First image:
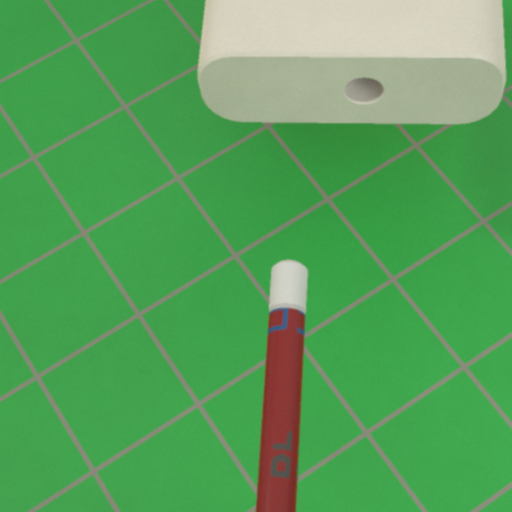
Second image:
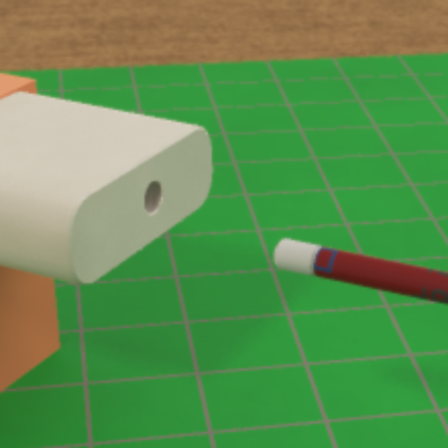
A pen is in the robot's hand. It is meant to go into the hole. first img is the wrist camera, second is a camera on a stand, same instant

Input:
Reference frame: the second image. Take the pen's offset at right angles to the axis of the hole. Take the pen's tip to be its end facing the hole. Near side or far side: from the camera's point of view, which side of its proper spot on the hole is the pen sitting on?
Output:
Near side
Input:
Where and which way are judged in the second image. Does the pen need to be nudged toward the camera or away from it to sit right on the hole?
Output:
Away from it
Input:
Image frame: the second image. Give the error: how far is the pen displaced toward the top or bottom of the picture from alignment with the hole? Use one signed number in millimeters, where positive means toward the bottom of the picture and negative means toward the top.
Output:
+6.8 mm
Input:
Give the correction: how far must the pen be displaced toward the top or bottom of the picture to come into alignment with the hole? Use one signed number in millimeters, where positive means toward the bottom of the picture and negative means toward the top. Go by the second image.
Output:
-6.8 mm
